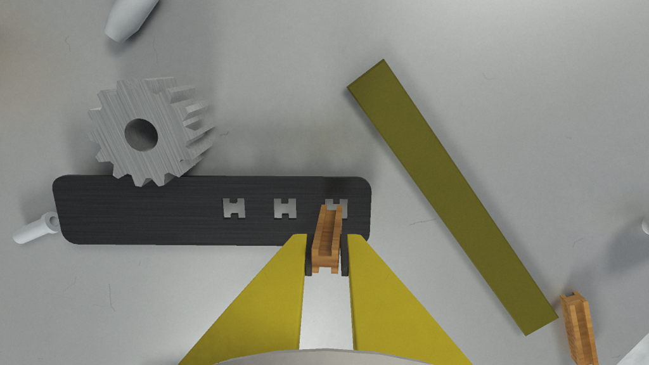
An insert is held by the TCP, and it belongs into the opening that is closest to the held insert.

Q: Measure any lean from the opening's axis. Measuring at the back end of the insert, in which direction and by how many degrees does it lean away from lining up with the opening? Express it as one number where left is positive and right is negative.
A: +3.7°

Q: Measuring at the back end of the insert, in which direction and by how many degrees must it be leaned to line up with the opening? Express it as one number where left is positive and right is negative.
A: -3.7°

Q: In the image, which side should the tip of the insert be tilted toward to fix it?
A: Left

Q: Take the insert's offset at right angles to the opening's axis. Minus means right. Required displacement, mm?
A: -1.7 mm
